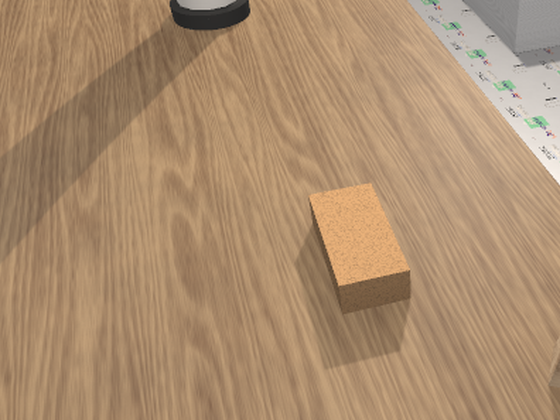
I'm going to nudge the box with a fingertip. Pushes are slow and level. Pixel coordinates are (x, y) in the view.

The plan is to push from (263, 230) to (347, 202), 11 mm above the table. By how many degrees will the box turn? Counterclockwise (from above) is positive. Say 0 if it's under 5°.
-27
